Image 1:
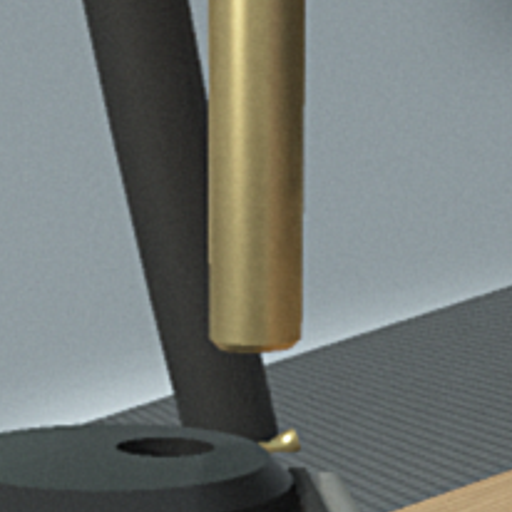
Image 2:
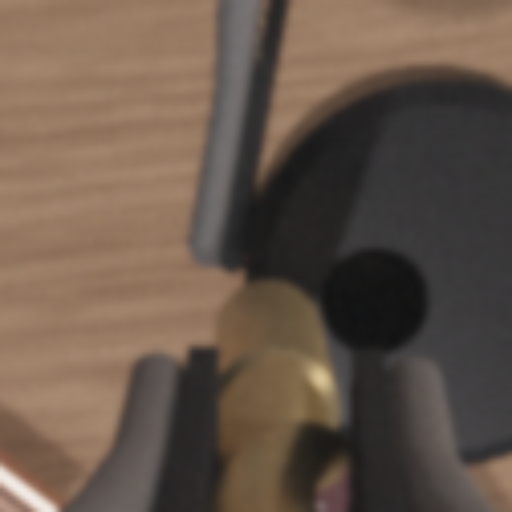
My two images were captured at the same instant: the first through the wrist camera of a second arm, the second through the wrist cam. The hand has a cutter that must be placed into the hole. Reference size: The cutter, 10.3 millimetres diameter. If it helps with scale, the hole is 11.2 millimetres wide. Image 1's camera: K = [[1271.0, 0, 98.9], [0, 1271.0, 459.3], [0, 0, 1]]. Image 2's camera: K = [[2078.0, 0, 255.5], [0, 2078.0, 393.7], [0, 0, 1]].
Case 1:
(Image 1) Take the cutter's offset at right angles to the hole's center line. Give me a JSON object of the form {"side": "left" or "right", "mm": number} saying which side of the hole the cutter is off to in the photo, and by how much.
{"side": "right", "mm": 10.1}

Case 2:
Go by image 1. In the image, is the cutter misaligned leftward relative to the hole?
No

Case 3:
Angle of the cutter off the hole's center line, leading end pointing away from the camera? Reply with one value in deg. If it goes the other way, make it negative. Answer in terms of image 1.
+2

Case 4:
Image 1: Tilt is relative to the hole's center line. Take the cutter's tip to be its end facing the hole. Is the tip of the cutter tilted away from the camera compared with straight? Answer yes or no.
yes

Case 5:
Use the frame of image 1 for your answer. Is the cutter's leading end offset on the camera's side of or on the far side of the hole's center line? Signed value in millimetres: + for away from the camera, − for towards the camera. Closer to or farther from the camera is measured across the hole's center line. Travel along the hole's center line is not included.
+3.7

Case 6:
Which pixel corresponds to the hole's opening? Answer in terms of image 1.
[164, 446]

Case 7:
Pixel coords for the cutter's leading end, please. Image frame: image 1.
[256, 347]

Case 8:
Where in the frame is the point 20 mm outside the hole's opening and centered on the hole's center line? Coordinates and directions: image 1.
[165, 266]

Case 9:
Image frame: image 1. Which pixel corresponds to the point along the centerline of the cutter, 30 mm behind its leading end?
[256, 68]

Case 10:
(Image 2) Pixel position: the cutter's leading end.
[267, 331]

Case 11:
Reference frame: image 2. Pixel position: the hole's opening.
[374, 301]

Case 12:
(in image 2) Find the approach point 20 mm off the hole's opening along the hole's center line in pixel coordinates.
[382, 341]

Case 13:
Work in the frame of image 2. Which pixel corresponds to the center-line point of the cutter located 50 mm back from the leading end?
[276, 447]

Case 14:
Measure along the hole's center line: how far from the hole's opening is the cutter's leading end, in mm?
10.8 mm

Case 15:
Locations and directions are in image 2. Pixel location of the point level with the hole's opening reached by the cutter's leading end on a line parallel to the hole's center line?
[268, 311]

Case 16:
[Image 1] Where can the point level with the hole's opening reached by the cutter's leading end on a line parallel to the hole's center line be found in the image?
[254, 441]
